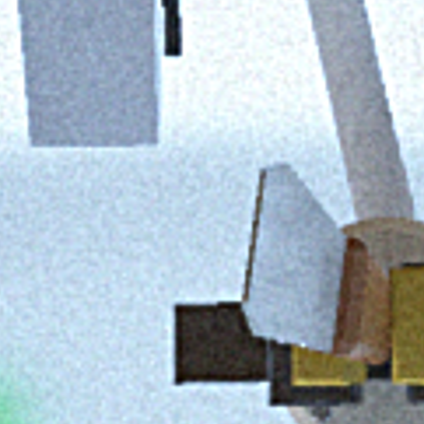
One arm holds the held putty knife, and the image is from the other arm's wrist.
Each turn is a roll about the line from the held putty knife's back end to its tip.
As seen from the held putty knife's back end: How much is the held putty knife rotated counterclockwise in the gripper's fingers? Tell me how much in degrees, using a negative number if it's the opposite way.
+9
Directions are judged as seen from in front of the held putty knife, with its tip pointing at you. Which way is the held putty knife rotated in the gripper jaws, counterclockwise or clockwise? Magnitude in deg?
9 degrees clockwise
